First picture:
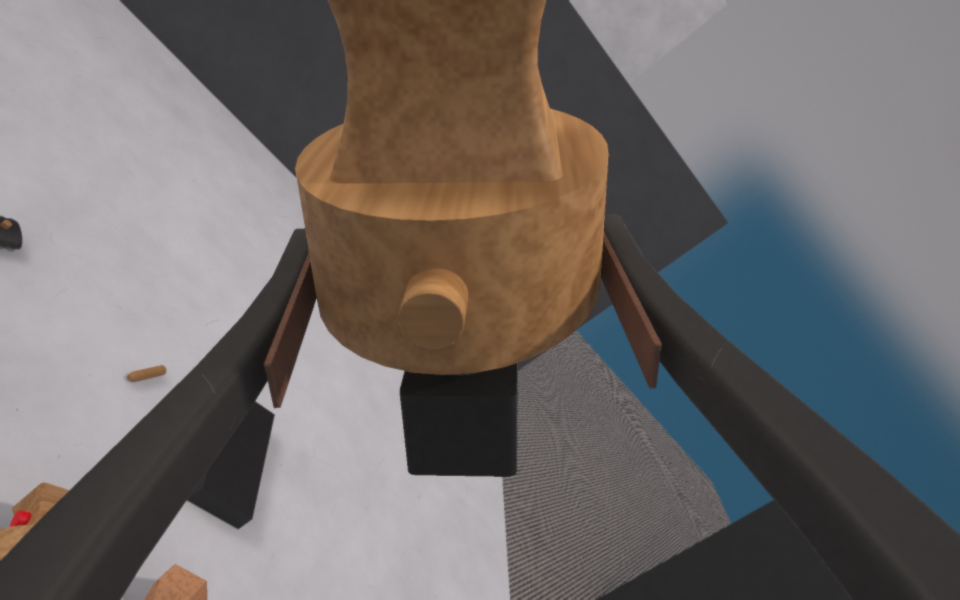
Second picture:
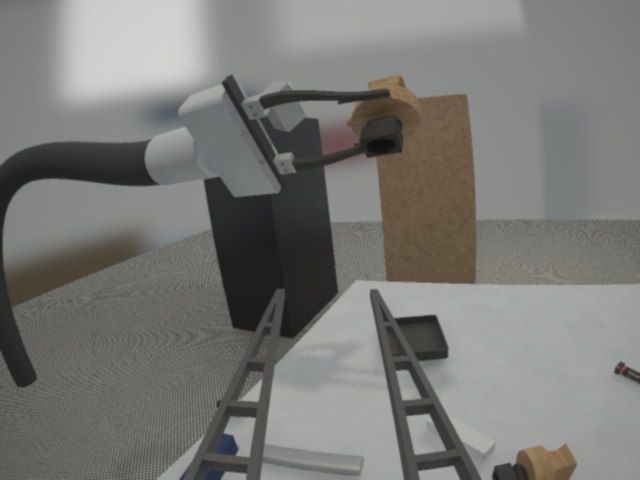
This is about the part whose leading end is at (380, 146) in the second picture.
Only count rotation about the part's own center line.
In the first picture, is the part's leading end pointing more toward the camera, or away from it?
Away
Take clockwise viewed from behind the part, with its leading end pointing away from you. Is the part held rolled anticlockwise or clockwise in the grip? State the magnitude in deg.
Clockwise, 6°
